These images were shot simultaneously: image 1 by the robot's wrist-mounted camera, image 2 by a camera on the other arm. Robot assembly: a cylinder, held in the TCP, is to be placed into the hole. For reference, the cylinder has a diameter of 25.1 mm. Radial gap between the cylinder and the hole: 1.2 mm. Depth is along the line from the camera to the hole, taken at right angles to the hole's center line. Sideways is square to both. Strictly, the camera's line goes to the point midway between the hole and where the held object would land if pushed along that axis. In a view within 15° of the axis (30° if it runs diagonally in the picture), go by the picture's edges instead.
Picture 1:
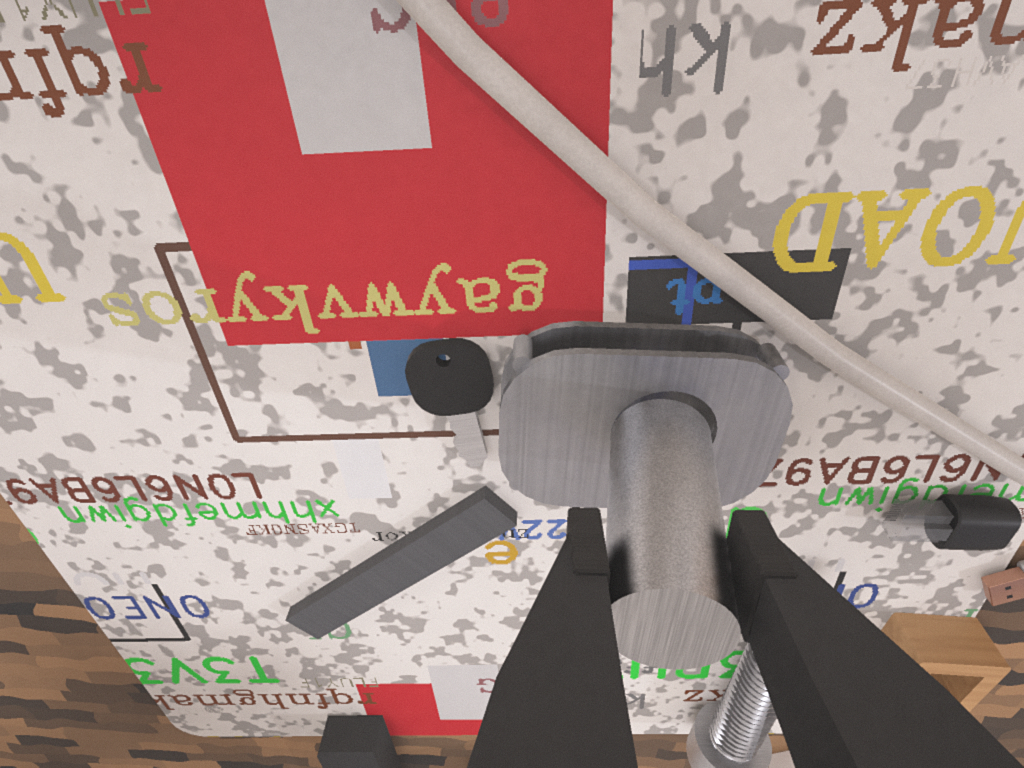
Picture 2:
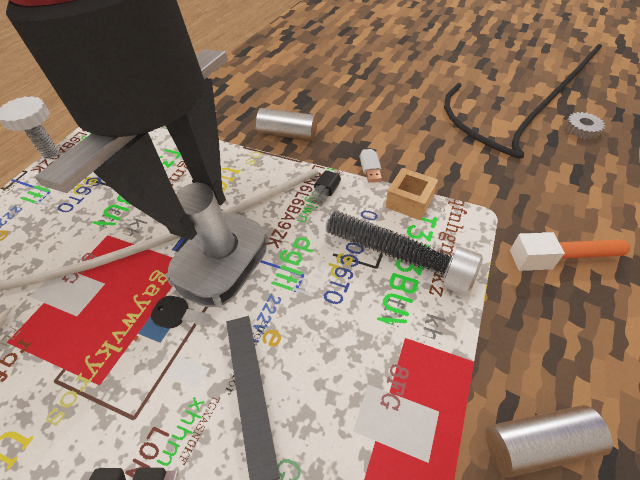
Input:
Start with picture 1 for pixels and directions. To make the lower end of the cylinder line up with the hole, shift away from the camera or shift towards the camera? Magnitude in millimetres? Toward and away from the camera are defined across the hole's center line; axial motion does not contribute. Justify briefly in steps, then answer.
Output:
Picture 1: tip at [660, 438], hole at [663, 434]
Picture 2: tip at [217, 243], hole at [219, 244]
Let g be the gap along the axis, d the offset away from picture 1's camera, and s the offset to the right in picture 1
s ≈ -1.1 mm
In picture 1 it looks 0.8 mm out along the axis: 0.66 g + 0.75 d = 0.8
In picture 2 it looks 0.7 mm out along the axis: 0.65 g - 0.36 d + 0.67 s = 0.7
Solving: g = 1.9 mm, d = -0.6 mm
So: 0.6 mm away

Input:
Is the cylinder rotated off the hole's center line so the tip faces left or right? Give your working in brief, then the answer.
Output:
Tip at [660, 438]
50 mm back along its center line: [668, 606]
If it were straight, that would be at [705, 606]
The difference has a component of 36.1 px left
At about 5.31 px/mm, that's 36.1 / 5.31 = 6.8 mm
Its rear end leans asin(6.8 / 50) = 8° that way, so its tip points right
So: right
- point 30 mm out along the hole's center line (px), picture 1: [687, 520]
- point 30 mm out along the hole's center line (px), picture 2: [210, 217]
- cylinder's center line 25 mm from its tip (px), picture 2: [207, 225]
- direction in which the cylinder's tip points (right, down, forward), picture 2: [0.06, 0.52, 0.85]
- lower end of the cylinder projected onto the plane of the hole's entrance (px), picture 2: [218, 245]
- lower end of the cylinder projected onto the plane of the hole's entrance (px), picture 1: [658, 433]

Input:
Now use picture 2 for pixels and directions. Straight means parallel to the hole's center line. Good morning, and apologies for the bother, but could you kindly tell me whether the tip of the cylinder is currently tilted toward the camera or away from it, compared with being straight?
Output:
Away

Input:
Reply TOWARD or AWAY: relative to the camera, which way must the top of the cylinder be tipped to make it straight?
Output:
AWAY
